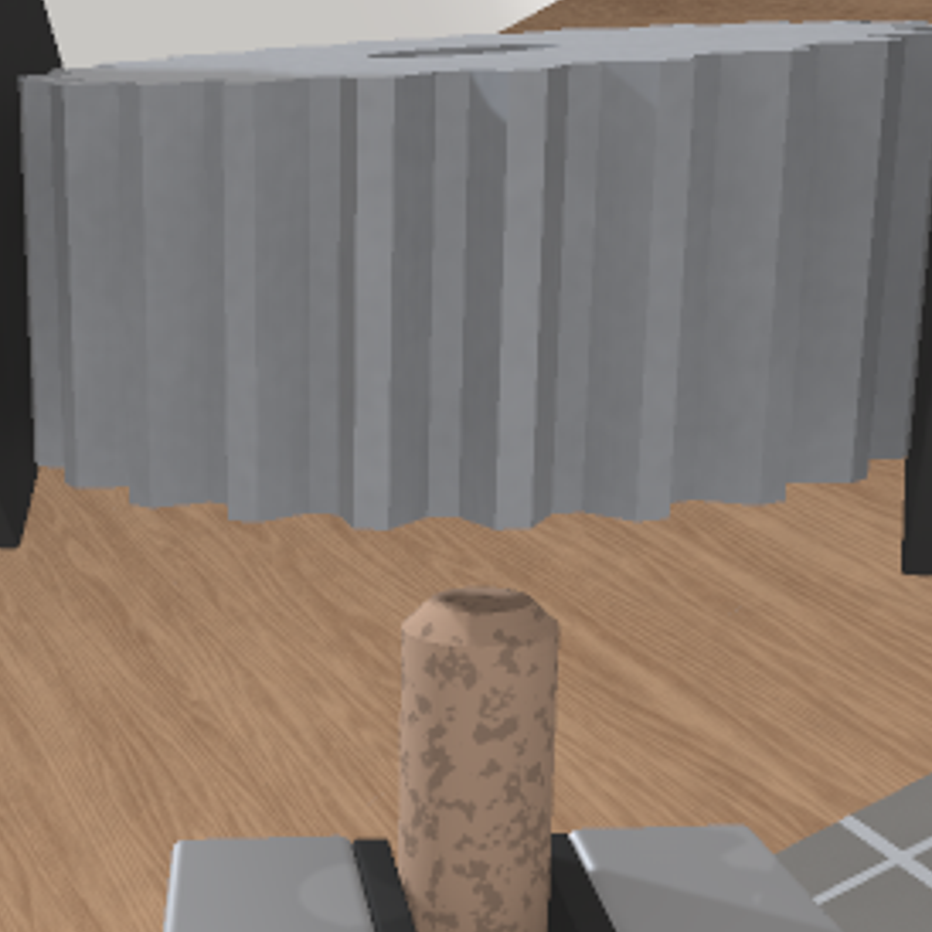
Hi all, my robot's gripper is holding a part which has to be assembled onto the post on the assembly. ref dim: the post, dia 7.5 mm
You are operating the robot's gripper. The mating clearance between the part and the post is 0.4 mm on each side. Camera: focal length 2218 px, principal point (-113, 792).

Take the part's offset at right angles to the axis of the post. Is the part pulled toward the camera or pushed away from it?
pulled

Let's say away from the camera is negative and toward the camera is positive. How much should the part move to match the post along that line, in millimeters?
-4 mm

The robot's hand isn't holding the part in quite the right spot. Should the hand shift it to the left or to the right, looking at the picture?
It should shift it to the right.
